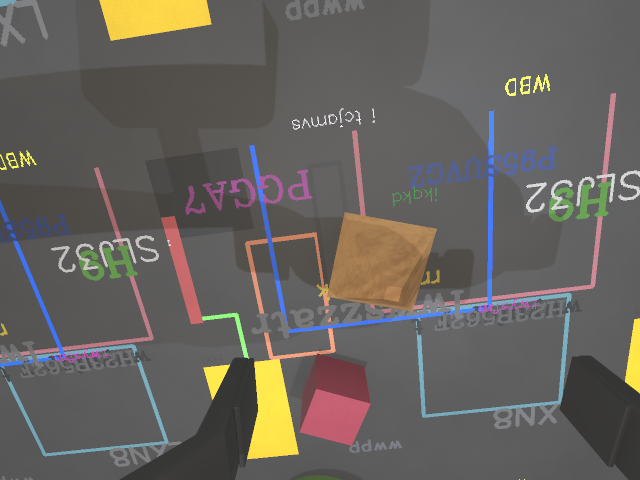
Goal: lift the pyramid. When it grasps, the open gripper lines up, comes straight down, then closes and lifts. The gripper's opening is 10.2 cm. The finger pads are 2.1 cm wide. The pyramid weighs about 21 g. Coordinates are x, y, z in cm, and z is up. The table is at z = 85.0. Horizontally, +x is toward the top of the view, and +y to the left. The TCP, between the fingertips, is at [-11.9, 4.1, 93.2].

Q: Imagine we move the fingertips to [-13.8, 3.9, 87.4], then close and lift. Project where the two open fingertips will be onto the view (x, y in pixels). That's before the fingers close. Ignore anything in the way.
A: [283, 336] and [484, 334]

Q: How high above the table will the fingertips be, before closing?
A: 2.4 cm

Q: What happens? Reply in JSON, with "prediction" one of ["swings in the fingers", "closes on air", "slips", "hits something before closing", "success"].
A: {"prediction": "closes on air"}
